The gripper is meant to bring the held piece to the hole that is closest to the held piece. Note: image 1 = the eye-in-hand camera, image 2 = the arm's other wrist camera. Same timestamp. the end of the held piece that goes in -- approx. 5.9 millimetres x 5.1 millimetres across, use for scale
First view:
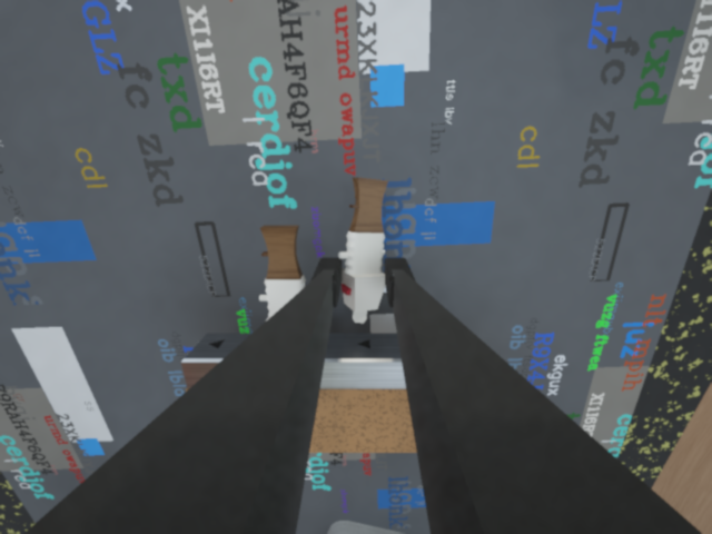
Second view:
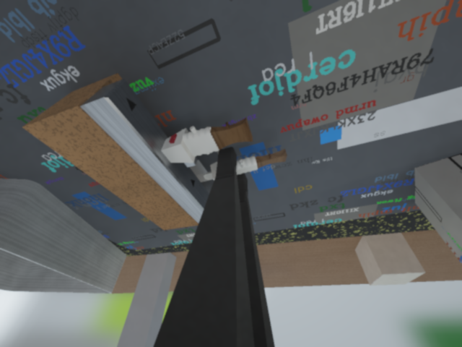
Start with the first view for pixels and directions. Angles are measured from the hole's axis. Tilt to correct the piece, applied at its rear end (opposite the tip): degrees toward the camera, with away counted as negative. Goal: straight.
8°
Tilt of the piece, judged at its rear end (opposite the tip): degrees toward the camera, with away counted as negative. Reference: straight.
-8°
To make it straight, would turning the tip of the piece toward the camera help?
No
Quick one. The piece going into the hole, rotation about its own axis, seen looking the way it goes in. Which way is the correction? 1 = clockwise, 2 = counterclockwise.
1
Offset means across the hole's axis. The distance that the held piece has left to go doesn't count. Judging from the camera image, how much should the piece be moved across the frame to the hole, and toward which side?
2.7 mm toward the right
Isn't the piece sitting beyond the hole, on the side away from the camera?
Yes
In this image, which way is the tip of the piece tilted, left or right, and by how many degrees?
Left, 4 degrees
